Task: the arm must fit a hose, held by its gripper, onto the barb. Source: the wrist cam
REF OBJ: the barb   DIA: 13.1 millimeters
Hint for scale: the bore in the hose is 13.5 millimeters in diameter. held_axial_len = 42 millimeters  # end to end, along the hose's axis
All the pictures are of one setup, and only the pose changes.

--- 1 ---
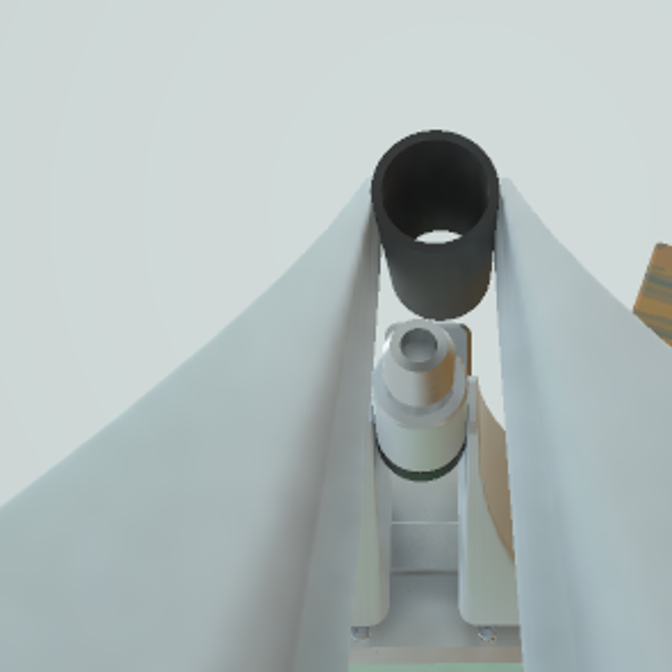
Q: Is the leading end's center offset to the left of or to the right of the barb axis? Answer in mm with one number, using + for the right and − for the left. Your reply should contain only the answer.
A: 3.8

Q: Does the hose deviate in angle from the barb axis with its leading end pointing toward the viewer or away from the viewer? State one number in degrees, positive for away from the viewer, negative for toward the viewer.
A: 14
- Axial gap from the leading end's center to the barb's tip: 21.9 mm

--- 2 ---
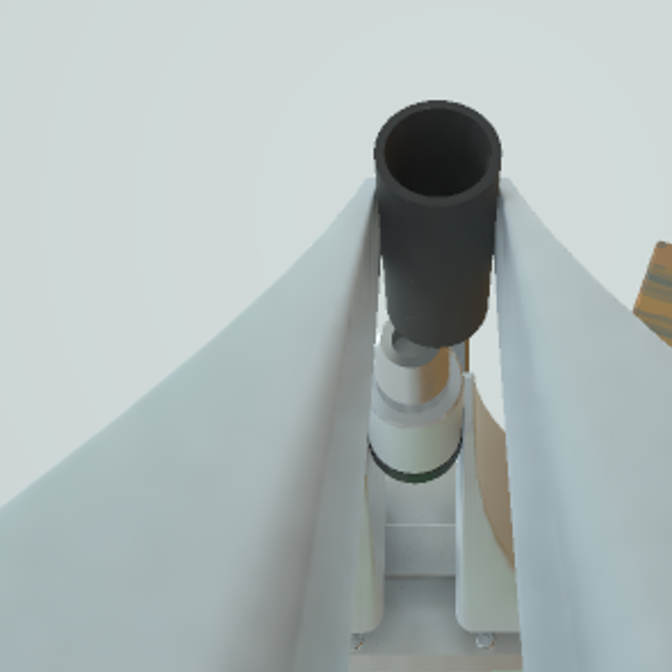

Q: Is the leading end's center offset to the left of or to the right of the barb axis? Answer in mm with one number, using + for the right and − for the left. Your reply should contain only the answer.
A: 4.3

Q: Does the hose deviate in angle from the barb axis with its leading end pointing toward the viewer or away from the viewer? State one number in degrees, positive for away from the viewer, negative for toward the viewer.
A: 0
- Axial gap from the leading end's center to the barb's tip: 11.5 mm

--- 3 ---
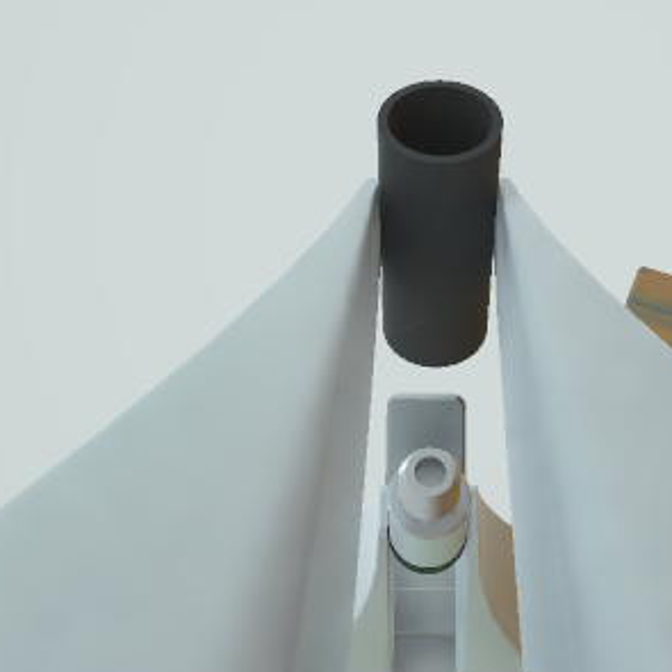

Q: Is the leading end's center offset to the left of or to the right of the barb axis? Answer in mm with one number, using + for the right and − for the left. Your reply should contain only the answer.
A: 0.0

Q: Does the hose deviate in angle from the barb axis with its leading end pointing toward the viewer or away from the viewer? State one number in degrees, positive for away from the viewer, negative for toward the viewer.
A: -13
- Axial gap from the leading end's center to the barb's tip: 68.8 mm

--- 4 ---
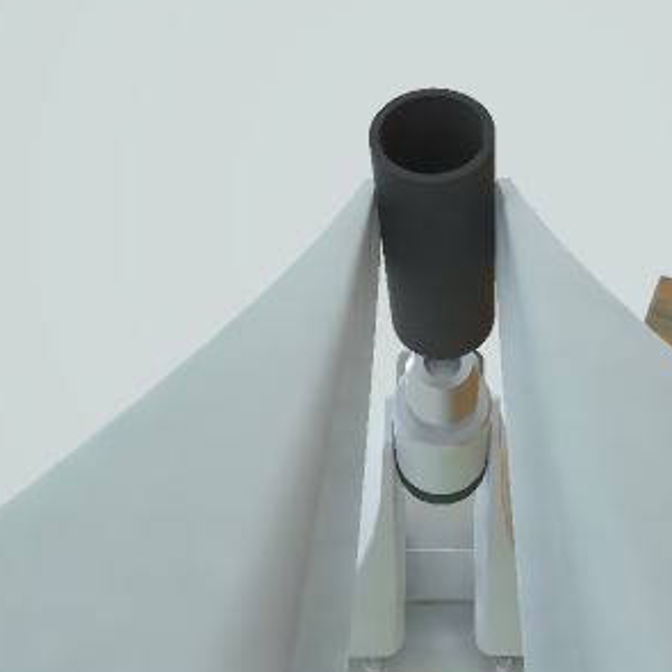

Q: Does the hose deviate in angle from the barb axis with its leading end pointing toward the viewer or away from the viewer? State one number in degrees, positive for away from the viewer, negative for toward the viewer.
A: -5
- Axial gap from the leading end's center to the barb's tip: 20.8 mm

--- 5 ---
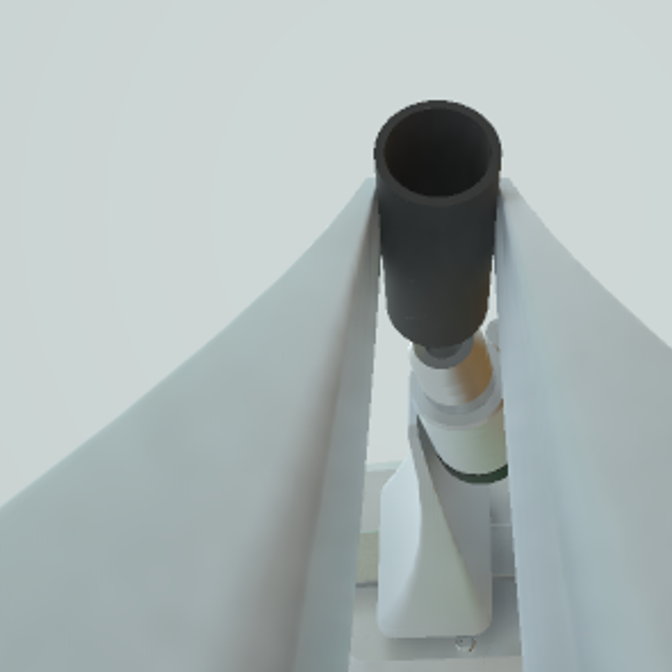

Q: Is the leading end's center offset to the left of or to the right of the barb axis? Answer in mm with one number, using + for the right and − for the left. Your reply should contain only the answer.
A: 1.3
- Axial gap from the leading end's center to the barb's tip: 9.9 mm
